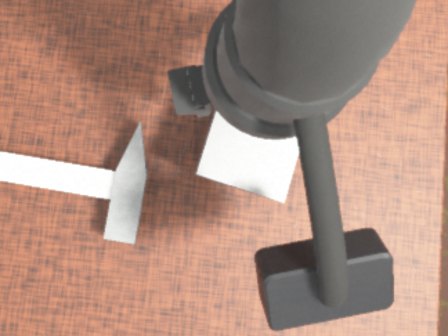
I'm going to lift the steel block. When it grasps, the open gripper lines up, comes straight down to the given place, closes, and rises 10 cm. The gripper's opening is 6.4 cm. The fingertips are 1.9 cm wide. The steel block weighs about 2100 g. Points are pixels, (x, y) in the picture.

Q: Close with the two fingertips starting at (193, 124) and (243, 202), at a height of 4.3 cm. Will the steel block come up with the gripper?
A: No
